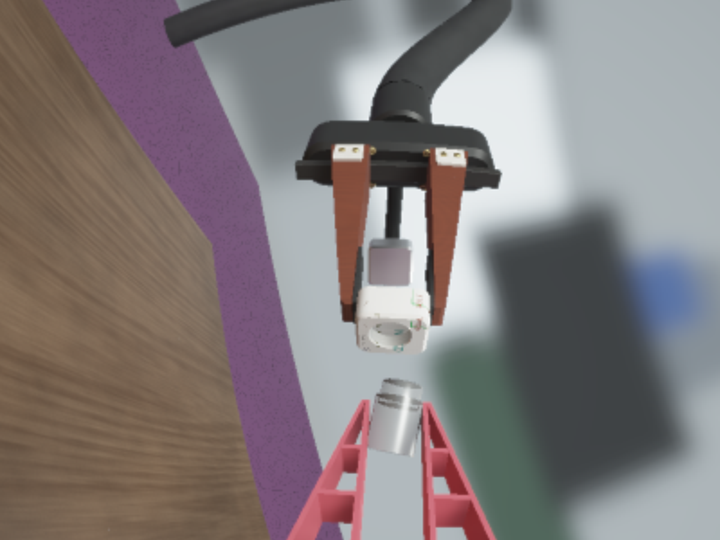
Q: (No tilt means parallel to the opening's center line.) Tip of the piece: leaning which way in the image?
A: Right
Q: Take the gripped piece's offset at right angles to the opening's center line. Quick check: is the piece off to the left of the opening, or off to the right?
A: It's off to the right.
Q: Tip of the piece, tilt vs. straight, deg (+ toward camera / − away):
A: 19°
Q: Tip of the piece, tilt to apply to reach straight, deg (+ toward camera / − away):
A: -19°
